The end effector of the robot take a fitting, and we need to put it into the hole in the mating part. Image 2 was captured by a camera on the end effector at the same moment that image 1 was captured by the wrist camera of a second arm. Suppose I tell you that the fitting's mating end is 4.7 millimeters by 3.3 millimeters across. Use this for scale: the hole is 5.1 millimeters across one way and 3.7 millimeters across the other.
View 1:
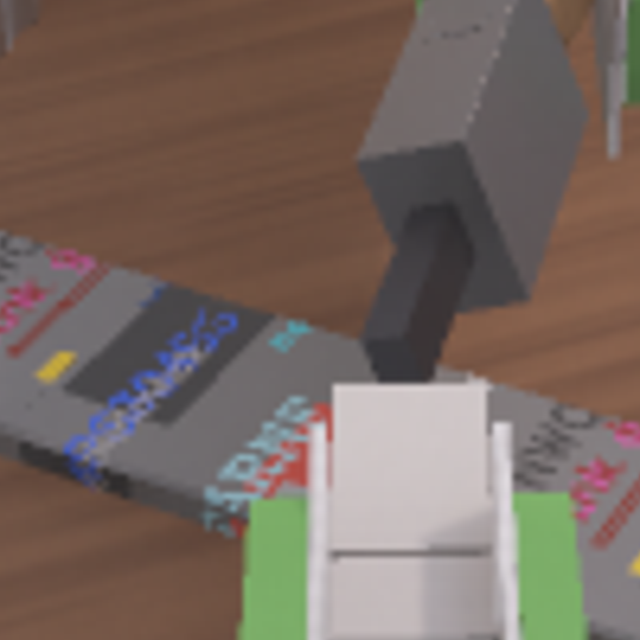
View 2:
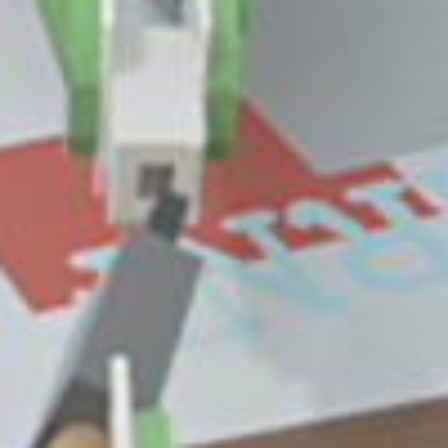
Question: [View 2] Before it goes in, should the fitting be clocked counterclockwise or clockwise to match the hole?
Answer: counterclockwise

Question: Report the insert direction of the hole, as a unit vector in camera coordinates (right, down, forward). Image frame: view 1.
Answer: [0.06, 0.61, -0.79]

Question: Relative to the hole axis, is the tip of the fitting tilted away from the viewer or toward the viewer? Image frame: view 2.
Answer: away

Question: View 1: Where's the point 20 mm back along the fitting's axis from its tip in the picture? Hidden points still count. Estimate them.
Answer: [459, 190]

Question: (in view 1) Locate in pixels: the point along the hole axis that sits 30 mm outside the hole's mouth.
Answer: [405, 180]

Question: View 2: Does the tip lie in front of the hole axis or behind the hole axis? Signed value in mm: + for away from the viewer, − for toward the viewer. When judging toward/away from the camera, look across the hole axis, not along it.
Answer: -1

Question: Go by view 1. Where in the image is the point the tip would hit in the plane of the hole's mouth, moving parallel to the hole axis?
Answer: [394, 428]

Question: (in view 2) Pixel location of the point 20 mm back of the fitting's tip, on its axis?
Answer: [128, 322]

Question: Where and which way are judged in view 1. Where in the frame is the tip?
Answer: [393, 364]

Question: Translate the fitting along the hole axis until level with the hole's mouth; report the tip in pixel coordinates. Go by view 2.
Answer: [166, 172]

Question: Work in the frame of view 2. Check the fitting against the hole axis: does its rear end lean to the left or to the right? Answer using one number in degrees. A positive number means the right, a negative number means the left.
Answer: -14

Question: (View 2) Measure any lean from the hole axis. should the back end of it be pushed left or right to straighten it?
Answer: right

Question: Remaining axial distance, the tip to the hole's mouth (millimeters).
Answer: 7 mm

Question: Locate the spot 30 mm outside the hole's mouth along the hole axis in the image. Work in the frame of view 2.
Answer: [169, 365]

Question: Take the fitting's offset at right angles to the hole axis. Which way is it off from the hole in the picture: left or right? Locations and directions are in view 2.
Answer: Right

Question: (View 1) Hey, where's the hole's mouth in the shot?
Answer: [410, 446]

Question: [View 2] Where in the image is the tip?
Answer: [168, 207]

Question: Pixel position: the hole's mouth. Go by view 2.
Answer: [156, 183]
